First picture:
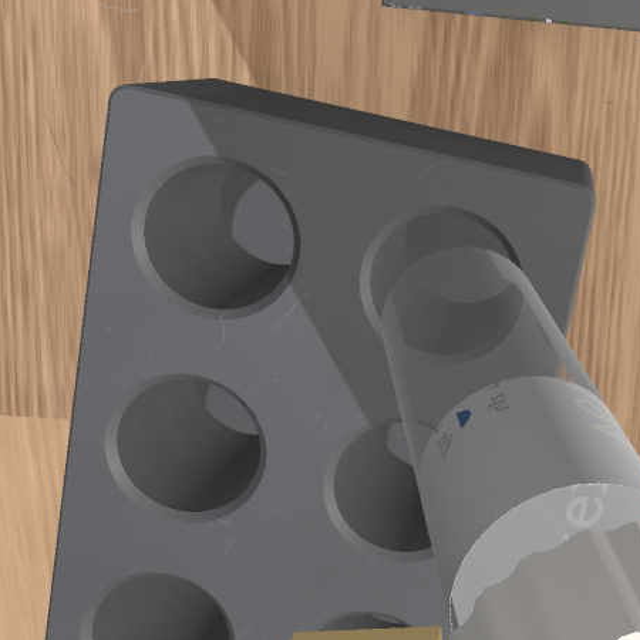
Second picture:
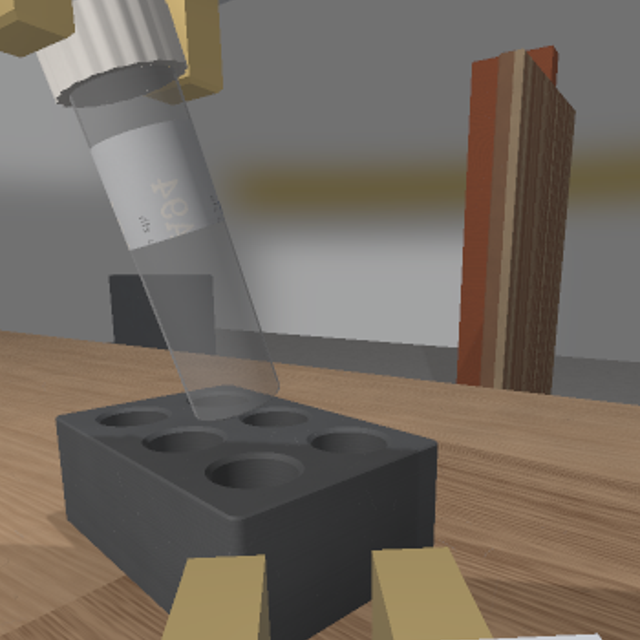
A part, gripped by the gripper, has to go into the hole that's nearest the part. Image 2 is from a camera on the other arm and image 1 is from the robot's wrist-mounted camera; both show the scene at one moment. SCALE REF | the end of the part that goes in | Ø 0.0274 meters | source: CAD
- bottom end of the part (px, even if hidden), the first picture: [460, 318]
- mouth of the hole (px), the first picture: [442, 287]
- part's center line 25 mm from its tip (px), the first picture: [486, 380]
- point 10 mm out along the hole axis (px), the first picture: [435, 298]
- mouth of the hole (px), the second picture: [254, 469]
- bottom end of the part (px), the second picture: [238, 402]
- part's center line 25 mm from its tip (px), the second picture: [211, 326]
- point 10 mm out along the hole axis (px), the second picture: [253, 439]
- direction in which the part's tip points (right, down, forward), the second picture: [0.28, 0.90, 0.33]
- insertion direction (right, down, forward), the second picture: [0.01, 0.98, 0.22]
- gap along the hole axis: 23.7 mm
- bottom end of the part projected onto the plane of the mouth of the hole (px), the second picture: [241, 474]
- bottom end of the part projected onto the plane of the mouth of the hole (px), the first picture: [473, 288]
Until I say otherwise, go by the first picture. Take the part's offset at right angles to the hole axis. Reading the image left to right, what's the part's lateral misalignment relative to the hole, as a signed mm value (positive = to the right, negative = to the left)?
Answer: +6.0 mm
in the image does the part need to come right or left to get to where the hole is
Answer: left
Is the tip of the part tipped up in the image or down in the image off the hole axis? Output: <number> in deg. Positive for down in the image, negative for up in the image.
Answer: -9
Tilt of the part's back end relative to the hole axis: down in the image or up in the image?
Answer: down
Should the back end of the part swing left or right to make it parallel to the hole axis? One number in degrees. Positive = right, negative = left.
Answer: -15
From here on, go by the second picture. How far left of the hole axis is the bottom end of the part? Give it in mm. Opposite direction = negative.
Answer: 4.3
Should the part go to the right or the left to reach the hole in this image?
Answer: The right
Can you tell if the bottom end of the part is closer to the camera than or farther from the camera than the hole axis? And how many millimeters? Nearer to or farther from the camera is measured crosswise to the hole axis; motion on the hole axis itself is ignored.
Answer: 4.2 mm closer
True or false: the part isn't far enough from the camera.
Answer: True
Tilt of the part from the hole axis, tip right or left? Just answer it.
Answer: right
